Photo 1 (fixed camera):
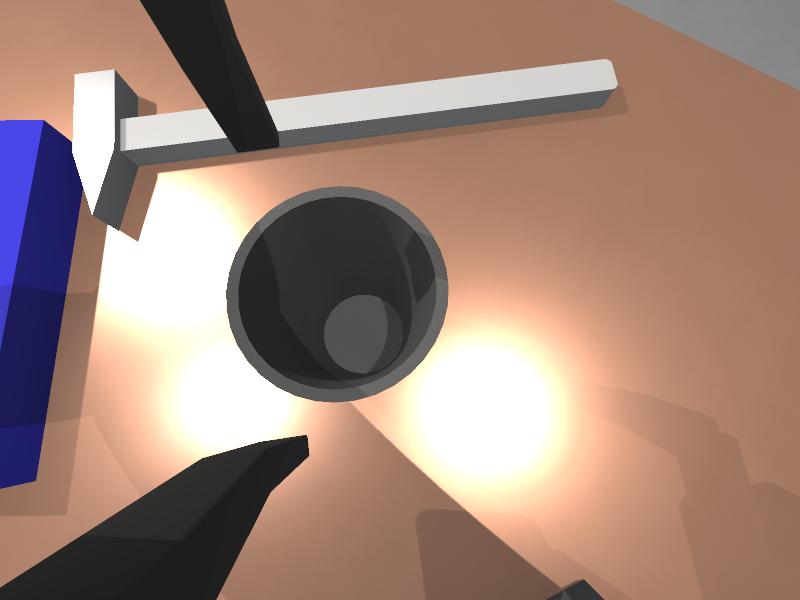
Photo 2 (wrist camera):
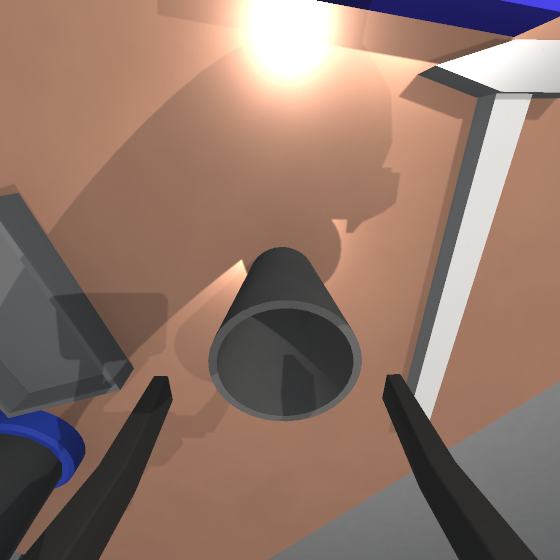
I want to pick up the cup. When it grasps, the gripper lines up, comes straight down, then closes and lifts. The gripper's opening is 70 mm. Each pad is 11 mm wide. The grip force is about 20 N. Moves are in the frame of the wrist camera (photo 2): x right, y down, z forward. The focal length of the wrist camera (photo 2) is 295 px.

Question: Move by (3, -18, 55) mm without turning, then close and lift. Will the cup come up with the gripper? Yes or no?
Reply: Yes
